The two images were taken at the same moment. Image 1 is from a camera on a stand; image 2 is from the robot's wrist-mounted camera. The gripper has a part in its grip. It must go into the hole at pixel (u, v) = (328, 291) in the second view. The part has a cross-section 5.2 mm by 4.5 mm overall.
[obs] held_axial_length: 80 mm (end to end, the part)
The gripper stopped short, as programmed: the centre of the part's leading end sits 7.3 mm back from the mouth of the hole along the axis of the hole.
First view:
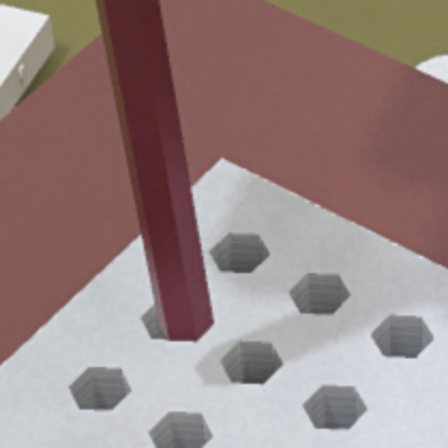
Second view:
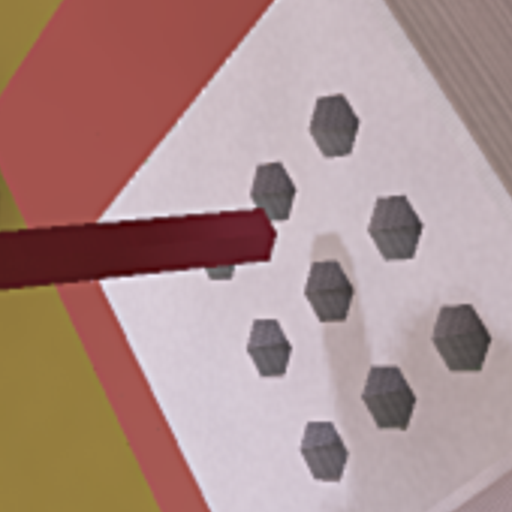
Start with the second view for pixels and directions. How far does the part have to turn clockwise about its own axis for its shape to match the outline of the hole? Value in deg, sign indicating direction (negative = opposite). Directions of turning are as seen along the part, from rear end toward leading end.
2

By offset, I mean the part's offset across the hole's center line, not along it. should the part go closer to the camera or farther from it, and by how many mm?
farther from the camera, 0.8 mm

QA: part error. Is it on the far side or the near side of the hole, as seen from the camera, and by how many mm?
Near side, 0.8 mm

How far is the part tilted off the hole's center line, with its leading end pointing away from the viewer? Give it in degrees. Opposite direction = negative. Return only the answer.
1

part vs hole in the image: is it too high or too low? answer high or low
high

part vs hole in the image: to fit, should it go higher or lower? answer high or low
low

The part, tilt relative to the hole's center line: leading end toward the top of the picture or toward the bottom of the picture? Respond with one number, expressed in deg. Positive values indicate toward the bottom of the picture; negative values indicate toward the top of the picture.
1

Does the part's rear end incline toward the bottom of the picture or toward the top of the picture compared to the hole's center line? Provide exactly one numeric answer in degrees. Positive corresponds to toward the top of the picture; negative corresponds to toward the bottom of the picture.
1
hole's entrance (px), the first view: (251, 362)
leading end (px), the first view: (186, 325)
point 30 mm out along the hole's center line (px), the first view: (224, 129)
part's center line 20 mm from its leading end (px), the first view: (157, 167)
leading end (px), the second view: (258, 235)
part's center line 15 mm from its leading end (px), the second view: (114, 249)
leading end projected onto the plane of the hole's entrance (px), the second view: (324, 227)
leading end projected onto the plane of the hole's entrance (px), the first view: (194, 378)
